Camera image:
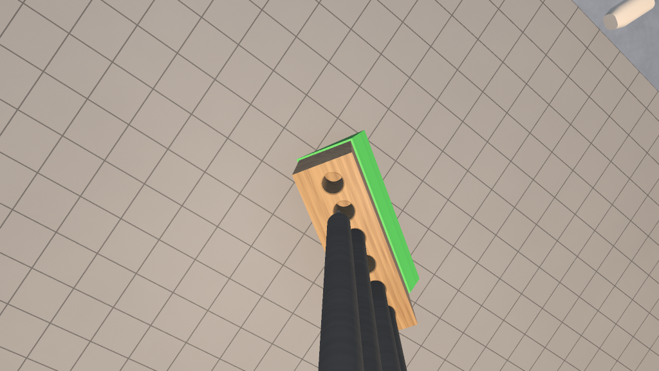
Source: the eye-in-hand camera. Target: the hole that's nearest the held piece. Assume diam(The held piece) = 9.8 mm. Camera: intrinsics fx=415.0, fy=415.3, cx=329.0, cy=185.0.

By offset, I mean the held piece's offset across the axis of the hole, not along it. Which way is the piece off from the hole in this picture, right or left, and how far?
Left, 2.5 mm
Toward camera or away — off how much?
4.0 mm toward the camera.
